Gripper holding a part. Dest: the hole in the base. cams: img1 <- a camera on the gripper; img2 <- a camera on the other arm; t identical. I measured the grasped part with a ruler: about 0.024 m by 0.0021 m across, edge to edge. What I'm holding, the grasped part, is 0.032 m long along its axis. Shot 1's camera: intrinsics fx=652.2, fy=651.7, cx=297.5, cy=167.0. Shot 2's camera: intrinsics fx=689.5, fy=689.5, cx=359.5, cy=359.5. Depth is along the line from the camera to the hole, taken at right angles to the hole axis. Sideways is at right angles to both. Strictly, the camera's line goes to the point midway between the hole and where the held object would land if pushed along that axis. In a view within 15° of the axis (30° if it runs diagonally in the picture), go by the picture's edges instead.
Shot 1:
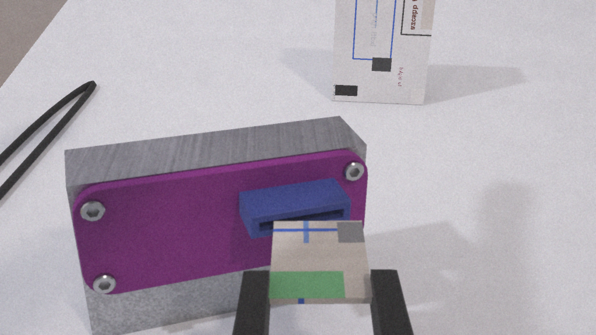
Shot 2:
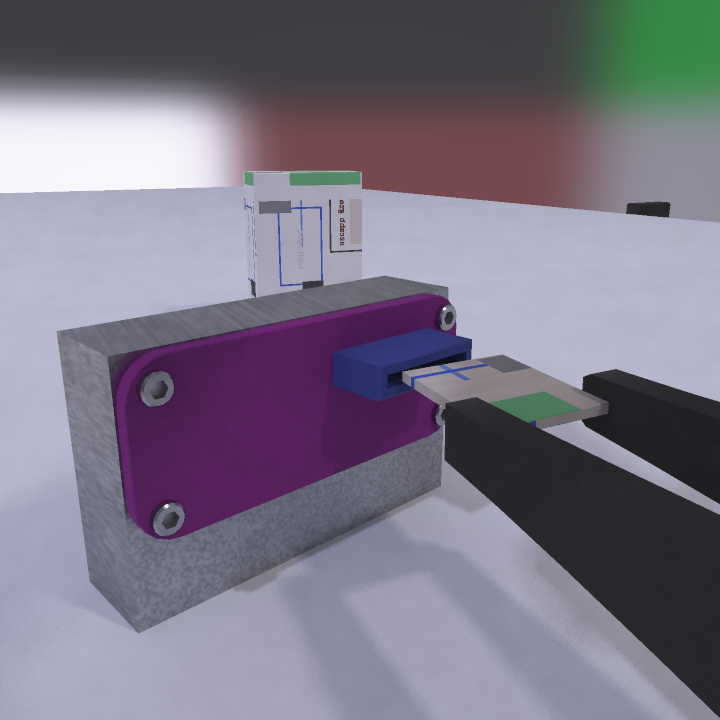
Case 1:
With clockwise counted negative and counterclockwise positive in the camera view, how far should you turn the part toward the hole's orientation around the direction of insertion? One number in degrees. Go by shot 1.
-1.9°

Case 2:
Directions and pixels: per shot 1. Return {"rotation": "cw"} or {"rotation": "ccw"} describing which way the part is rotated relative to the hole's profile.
{"rotation": "ccw"}

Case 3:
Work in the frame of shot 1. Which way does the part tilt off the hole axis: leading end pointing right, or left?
Right

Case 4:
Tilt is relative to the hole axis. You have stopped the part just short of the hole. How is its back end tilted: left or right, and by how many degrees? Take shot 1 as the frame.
Left, 16.7°
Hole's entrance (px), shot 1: (302, 219)
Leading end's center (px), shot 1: (317, 223)
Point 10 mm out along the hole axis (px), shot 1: (314, 239)
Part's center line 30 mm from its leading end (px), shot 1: (320, 295)
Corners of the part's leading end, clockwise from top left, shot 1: (273, 220), (361, 220), (361, 226), (274, 227)
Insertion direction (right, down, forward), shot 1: [-0.32, -0.46, 0.83]
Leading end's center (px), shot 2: (453, 367)
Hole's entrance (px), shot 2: (428, 369)
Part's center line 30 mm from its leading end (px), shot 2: (546, 416)
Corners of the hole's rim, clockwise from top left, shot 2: (387, 375), (466, 351), (465, 363), (387, 388)
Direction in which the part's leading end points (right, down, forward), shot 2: [-0.41, -0.27, 0.87]
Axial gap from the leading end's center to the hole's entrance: 4 mm
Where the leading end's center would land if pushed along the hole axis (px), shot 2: (438, 363)
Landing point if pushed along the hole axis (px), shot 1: (313, 216)

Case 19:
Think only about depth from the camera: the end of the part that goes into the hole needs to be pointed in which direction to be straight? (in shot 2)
Toward the camera
